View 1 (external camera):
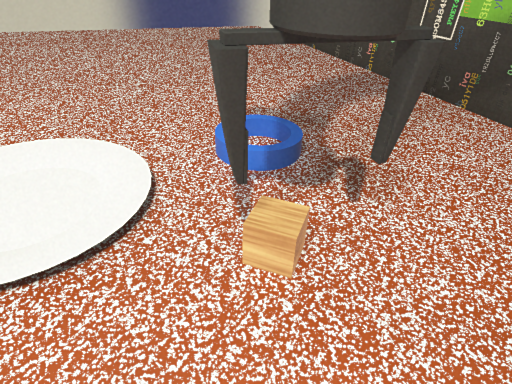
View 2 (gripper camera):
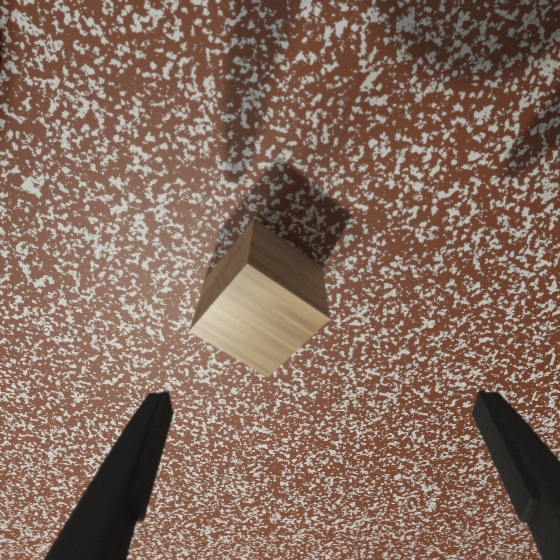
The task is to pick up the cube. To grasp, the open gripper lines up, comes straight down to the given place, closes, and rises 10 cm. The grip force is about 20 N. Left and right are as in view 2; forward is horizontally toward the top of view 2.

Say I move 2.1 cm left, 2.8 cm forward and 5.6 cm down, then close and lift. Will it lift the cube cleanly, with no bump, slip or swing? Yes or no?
No

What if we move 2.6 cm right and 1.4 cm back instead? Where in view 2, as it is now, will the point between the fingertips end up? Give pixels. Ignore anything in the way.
(399, 433)

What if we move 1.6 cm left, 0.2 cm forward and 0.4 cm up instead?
(269, 407)
